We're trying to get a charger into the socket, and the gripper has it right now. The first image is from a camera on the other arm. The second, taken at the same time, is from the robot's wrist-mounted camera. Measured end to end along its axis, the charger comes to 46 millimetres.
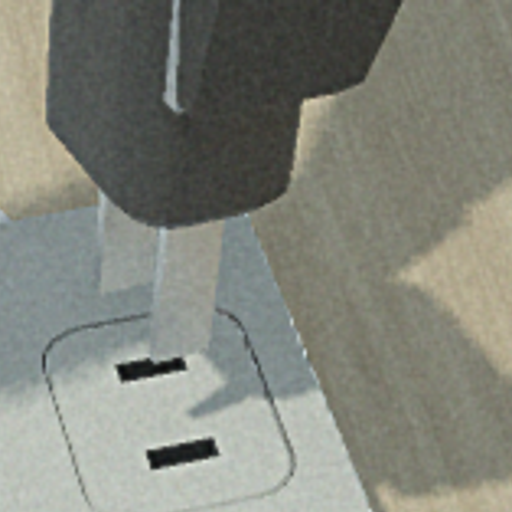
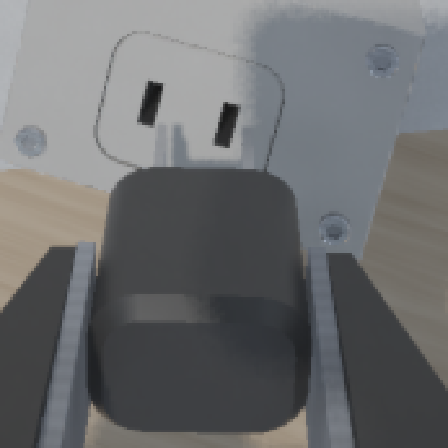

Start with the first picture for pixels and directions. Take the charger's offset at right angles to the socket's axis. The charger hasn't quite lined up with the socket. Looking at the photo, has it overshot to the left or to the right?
It has overshot to the left.
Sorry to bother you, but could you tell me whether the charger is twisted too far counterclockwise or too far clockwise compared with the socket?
Counterclockwise
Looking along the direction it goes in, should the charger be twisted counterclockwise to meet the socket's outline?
No.
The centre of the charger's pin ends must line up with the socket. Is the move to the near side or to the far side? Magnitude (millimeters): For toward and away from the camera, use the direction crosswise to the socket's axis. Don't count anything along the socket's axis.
Near side, 3.4 mm
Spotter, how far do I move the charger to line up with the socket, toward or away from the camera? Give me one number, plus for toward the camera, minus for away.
+3.4 mm
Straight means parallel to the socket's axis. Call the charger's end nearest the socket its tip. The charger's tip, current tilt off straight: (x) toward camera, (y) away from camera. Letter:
x
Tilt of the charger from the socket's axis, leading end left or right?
Left
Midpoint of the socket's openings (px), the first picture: (166, 409)
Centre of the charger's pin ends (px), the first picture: (149, 320)
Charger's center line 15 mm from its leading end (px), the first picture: (161, 193)
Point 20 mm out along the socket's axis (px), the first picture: (169, 271)
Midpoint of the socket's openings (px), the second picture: (188, 114)
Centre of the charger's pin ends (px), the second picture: (204, 142)
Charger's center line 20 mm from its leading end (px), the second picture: (202, 228)
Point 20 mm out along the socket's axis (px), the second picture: (167, 171)
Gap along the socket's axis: 9.8 mm
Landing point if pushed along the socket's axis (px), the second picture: (212, 115)
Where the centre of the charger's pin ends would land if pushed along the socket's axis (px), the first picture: (148, 385)
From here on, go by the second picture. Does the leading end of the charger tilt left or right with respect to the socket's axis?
Left
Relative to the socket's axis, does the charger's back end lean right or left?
Right
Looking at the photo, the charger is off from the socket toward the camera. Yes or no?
Yes
